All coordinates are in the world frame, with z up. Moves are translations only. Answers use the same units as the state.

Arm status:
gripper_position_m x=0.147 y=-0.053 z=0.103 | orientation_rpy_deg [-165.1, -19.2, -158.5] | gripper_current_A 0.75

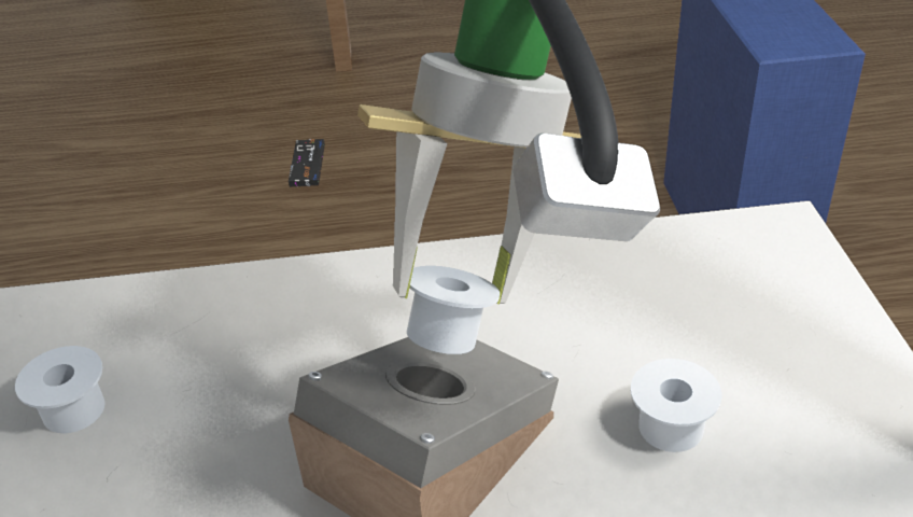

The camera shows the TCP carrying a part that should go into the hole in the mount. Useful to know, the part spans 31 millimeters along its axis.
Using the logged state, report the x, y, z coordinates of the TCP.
x=0.147 y=-0.053 z=0.103
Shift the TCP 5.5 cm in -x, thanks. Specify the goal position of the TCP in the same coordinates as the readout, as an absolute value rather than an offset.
x=0.092 y=-0.053 z=0.103
